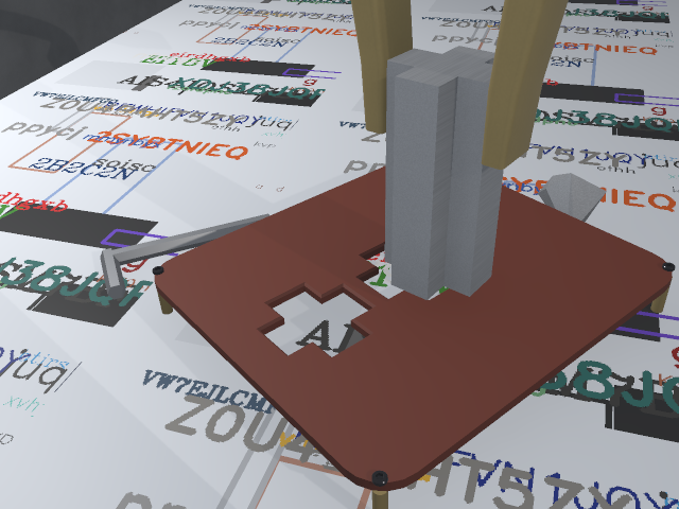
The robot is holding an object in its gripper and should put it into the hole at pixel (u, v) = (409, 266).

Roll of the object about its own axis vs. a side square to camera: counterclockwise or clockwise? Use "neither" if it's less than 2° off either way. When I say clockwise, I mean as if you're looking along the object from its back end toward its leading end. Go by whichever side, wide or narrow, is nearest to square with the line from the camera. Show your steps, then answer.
Across its leading end, its midline runs from [396, 252] to [480, 286]
Square to the camera, that would run from [387, 265] to [487, 272]
So it's rolled about 31° clockwise
=> clockwise

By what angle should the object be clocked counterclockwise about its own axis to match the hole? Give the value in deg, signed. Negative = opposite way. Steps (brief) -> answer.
Across its leading end, its midline runs from [396, 252] to [480, 286]
Matched to the hole, that would run from [402, 248] to [474, 291]
So it's rolled about 12° counterclockwise
=> -12

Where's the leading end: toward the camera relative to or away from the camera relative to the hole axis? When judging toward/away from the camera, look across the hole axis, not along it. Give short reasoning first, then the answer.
Leading end at [436, 268], hole at [409, 266]
Gap along the axis ≈ 10.8 mm
Pushed straight in, it lands at [435, 290]
Its miss has a component of 22.1 px toward the camera
Scale that way ≈ 1.4 px/mm
Offset = 22.1 / 1.4 = 15.8 mm
=> toward

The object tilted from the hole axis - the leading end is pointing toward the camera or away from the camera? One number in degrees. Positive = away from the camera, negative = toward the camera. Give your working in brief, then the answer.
If it were straight, the object would be seen about 54° from end-on
It's seen about 55° from end-on
Its back end leans 55 - 54 = 1° away from the camera, so its leading end points toward the camera
=> -1

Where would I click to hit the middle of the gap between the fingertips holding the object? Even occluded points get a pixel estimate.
[444, 138]

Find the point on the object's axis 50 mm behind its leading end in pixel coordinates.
[443, 156]

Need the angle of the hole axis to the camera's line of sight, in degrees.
54°

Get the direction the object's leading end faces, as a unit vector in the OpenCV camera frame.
[0.03, 0.83, 0.55]

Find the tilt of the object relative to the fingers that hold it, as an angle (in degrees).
1°

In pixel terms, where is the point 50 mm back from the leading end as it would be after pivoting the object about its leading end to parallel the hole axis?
[442, 157]
